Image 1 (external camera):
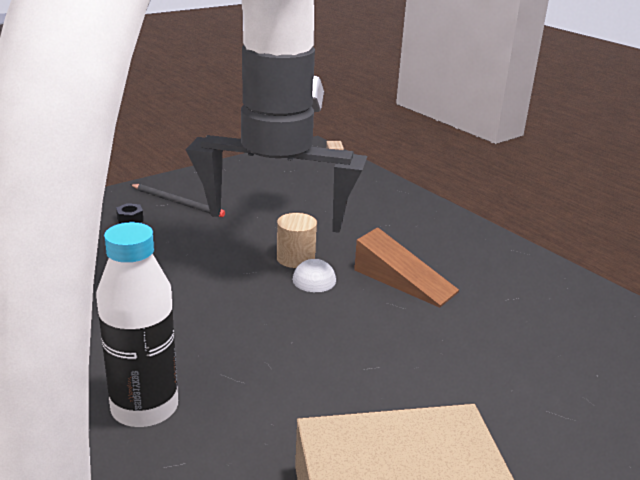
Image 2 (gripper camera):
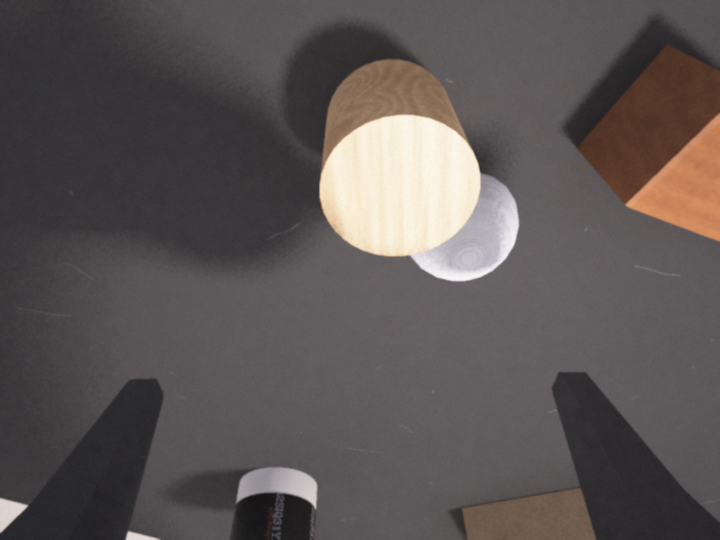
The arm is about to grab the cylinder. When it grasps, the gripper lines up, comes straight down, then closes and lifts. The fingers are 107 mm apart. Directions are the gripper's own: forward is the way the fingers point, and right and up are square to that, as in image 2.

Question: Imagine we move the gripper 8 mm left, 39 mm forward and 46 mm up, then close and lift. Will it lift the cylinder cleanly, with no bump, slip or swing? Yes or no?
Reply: Yes

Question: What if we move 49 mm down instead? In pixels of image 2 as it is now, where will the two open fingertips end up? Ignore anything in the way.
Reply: (201, 473) and (517, 467)

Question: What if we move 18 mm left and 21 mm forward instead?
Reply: (122, 328) and (472, 323)
